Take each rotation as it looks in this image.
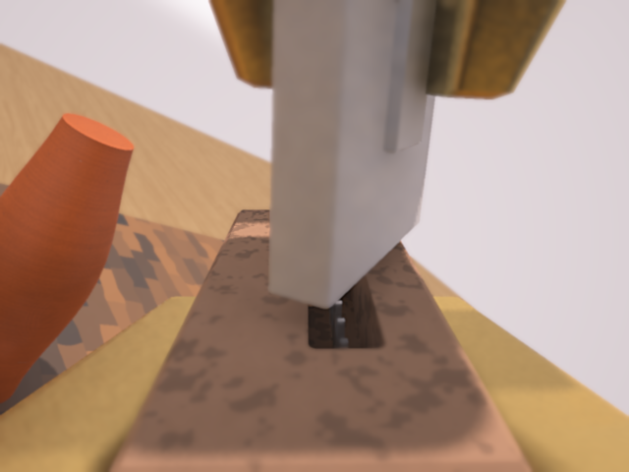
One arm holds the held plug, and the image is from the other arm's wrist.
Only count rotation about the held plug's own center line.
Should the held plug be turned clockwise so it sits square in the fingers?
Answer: No
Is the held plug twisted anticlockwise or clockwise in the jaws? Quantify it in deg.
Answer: Clockwise, 28°
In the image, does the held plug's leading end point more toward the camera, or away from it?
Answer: Away
